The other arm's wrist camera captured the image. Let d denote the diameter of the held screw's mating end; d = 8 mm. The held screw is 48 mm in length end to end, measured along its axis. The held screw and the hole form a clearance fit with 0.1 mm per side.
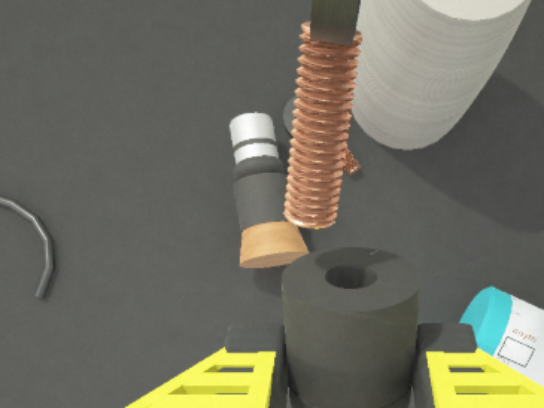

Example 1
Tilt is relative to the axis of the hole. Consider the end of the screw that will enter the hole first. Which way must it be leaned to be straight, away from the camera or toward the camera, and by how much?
Toward the camera, 2°

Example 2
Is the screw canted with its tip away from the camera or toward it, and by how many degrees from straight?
Tip away from the camera, 2°

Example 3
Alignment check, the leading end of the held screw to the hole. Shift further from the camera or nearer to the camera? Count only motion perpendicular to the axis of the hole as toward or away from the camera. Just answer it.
Nearer

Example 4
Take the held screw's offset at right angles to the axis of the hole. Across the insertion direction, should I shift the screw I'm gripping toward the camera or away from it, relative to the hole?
I should shift it toward the camera.

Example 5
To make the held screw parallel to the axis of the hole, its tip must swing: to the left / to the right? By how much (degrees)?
Right, 8°
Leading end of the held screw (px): x=309, y=218
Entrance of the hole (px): x=351, y=276
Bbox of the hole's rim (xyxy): [324, 264, 377, 288]
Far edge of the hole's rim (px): x=350, y=264
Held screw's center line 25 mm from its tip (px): x=332, y=26

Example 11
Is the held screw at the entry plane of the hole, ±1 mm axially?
No
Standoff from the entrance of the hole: 9 mm
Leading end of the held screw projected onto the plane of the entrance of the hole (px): x=311, y=270
